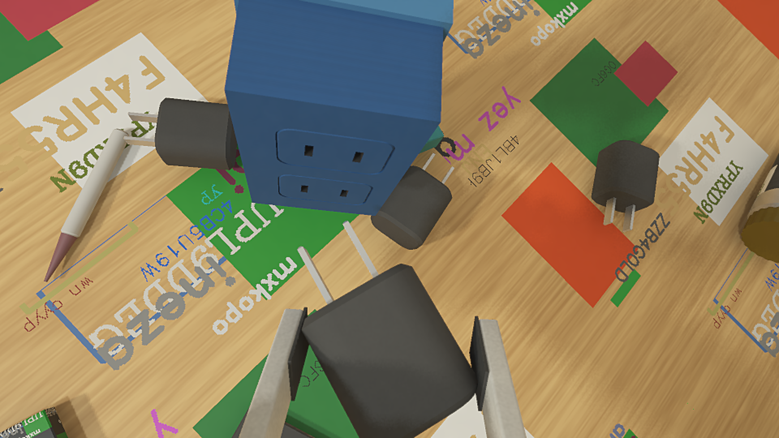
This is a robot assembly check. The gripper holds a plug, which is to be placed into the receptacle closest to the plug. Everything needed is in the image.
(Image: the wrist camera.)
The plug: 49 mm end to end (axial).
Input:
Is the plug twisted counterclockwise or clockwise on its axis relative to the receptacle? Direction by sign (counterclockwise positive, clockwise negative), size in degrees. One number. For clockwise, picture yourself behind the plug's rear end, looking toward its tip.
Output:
12
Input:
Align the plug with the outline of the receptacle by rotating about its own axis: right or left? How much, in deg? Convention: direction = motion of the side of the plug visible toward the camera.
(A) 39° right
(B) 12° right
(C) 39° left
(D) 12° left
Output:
B
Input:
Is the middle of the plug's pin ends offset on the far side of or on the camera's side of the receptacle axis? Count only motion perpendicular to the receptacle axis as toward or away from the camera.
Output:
far side
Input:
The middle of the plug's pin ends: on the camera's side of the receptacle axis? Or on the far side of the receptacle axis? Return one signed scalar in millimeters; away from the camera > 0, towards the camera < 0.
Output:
3
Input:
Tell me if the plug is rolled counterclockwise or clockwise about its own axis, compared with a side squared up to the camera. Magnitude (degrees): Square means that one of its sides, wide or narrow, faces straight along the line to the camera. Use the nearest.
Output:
2° counterclockwise
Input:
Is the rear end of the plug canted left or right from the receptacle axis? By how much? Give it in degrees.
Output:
33° right
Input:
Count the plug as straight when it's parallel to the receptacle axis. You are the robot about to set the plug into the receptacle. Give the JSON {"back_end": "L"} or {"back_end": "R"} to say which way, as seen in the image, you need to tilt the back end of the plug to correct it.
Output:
{"back_end": "L"}
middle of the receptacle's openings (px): (333, 154)
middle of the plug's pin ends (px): (323, 235)
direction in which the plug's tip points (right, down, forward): [-0.50, -0.85, 0.15]
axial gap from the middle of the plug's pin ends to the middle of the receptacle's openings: 21 mm
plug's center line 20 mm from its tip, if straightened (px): (316, 316)
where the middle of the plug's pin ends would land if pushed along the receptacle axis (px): (330, 158)
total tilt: 33°
